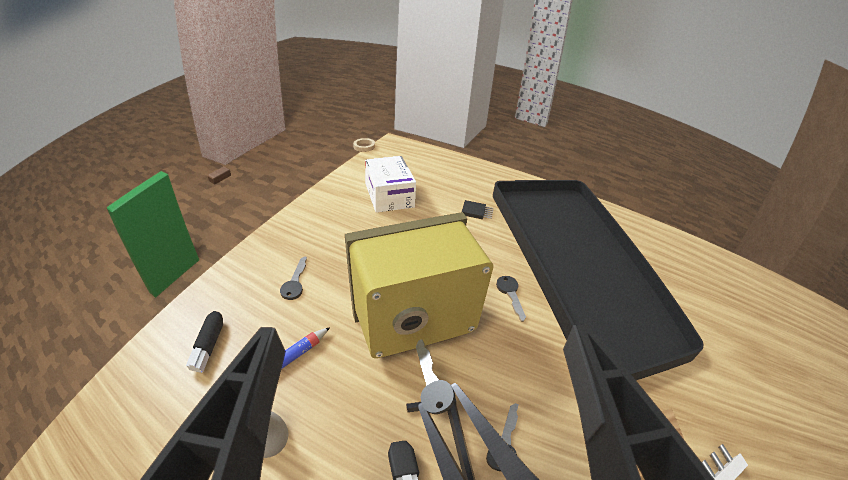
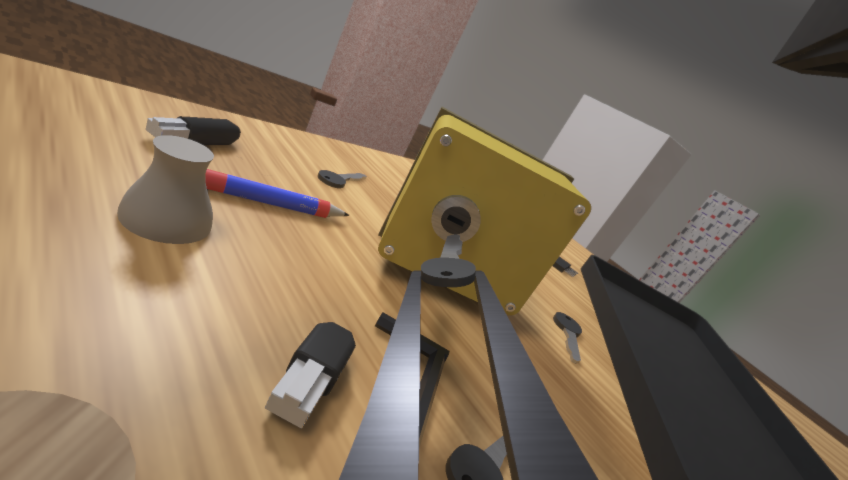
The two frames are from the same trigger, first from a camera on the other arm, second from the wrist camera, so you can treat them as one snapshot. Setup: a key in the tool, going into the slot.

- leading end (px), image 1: (420, 340)
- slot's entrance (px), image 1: (411, 323)
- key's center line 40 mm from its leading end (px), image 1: (438, 398)
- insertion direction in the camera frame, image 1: [-0.36, -0.64, 0.68]
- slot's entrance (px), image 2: (455, 220)
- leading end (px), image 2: (456, 236)
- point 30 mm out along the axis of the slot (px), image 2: (457, 248)
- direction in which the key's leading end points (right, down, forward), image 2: [0.15, -0.31, 0.94]
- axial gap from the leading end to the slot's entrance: 12.6 mm
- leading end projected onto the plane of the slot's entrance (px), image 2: (456, 225)
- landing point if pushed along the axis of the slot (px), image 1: (413, 324)
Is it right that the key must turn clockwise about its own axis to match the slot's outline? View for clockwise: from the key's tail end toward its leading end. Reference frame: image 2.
yes
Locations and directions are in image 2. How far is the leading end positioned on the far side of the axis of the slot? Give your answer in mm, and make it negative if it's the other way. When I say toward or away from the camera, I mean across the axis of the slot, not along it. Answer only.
2.6
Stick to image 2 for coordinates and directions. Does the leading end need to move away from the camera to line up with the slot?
no
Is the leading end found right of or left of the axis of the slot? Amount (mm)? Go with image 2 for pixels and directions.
right, 0.1 mm
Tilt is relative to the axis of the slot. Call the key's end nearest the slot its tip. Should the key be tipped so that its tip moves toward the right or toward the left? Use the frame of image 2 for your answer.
Its tip should move toward the left.
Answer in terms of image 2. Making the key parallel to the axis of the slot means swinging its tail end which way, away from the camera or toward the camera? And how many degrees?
away, 6°
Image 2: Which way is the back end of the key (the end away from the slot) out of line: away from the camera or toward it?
Toward it
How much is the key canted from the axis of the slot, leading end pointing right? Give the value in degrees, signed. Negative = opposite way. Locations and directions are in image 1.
6
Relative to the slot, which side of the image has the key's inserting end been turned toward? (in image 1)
Right
